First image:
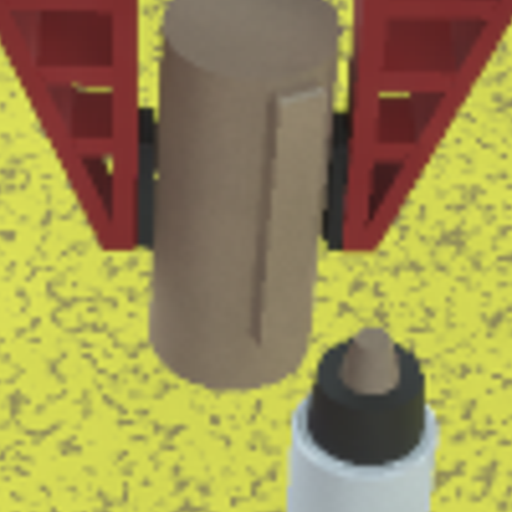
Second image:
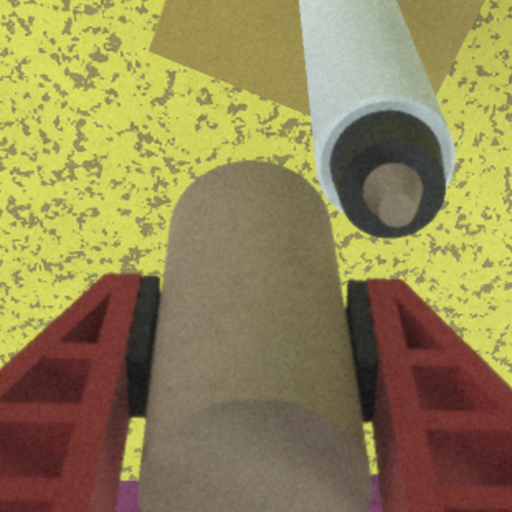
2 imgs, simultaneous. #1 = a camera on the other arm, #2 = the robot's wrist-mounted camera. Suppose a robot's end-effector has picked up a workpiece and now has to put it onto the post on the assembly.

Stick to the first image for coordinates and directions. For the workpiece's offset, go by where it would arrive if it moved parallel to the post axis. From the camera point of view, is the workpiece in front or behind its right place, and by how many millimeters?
In front, 3.9 mm

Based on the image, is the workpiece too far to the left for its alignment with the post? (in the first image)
Yes

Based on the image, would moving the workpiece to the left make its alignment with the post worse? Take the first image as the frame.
Yes
